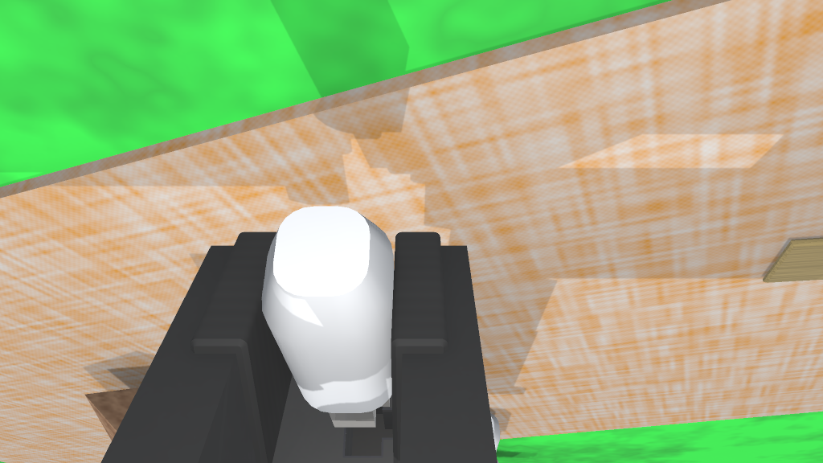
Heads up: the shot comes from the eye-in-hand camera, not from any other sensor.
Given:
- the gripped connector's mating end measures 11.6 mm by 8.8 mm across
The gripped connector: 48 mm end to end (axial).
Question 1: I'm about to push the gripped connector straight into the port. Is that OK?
Yes. It's lined up and straight, so push it straight in.

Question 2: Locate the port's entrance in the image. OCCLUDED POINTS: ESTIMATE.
(364, 423)

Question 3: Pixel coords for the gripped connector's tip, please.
(356, 392)

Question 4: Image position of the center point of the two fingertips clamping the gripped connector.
(343, 296)

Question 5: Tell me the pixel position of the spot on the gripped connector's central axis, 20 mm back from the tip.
(346, 349)

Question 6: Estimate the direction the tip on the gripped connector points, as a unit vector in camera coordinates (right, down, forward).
[0.00, 0.53, 0.85]

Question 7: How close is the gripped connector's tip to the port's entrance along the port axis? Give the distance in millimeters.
Hard to tell when looking along the axis: about 15 to 29 mm. A look from the side would settle it.

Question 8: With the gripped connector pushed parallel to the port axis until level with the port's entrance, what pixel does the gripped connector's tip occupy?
(364, 424)

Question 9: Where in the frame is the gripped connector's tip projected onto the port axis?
(356, 391)
